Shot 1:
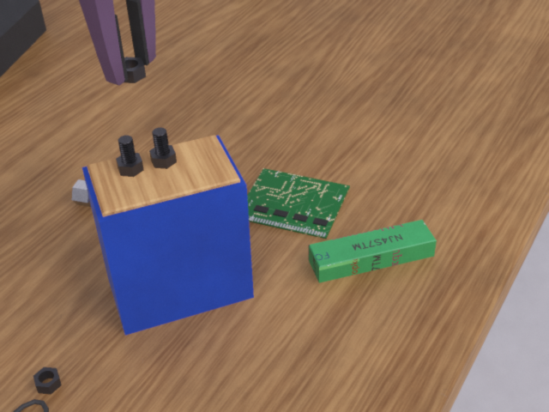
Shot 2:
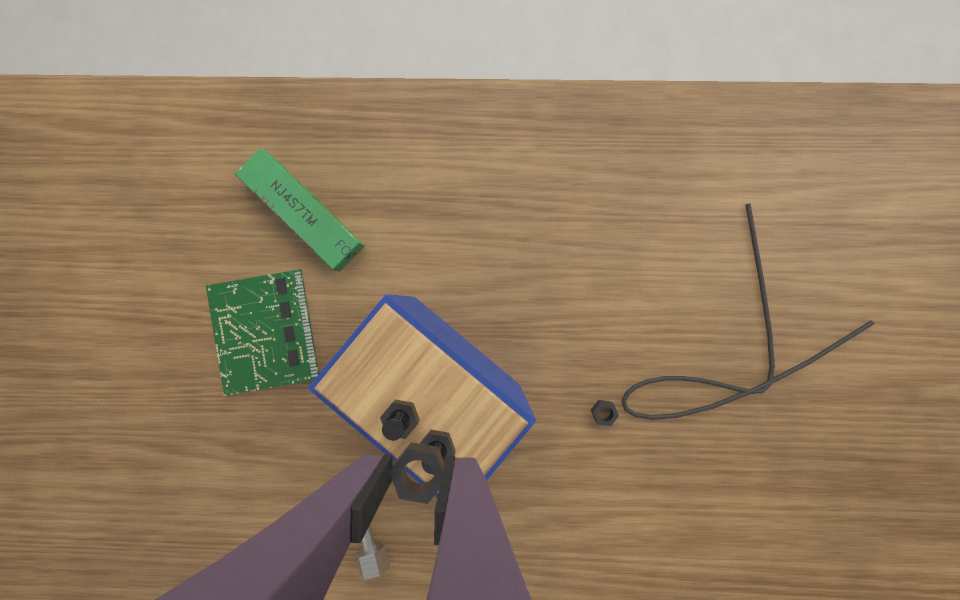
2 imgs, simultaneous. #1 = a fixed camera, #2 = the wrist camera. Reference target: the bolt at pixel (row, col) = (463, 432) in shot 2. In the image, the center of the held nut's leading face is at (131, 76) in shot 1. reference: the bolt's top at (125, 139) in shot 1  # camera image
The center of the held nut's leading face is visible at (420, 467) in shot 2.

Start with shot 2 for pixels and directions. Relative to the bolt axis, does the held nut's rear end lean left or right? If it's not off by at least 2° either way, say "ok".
ok

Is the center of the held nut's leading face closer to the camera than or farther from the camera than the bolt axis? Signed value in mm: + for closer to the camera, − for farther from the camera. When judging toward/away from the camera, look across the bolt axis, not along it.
12.4

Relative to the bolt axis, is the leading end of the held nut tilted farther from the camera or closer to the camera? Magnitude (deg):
0°

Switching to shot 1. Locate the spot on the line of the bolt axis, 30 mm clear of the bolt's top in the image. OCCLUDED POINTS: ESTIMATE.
(116, 90)

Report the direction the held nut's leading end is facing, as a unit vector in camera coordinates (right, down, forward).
[0.03, 0.76, 0.65]

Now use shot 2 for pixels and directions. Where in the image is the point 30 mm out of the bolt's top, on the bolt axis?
(422, 497)

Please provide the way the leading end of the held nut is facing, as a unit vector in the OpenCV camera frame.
[0.02, 0.00, 1.00]

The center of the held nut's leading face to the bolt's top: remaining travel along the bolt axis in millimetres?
42.2 mm

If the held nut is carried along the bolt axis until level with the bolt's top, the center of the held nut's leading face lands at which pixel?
(435, 427)

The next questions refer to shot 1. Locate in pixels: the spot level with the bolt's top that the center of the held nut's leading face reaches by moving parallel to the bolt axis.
(143, 146)
